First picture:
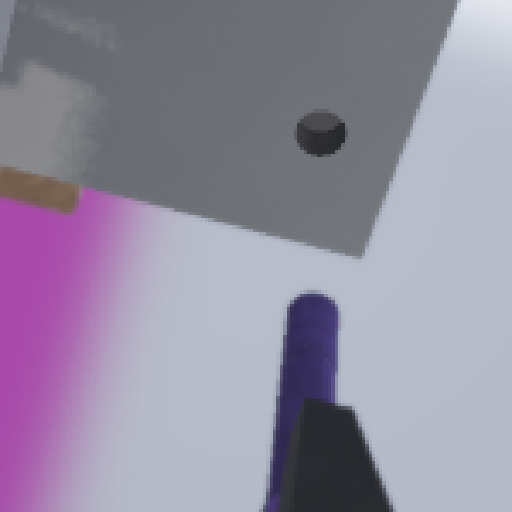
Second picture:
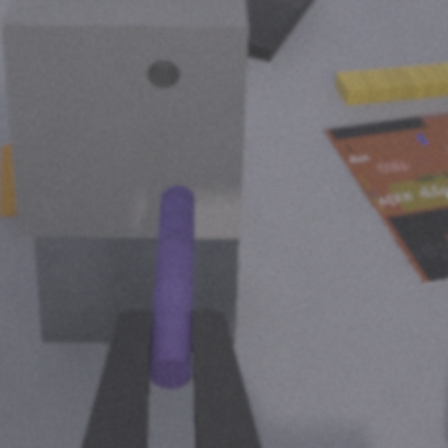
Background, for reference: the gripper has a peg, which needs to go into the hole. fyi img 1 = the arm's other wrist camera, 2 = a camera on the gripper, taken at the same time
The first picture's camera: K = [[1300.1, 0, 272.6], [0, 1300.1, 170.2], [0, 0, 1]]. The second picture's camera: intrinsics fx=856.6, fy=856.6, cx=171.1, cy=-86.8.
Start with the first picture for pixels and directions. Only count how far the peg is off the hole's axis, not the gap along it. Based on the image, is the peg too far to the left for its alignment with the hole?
Yes
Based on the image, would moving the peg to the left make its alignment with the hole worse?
Yes
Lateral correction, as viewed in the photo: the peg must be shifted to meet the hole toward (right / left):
Right
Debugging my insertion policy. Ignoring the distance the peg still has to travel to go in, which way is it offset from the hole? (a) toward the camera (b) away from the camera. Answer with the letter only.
b
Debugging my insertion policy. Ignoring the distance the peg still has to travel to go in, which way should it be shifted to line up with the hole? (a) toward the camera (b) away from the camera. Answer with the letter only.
a
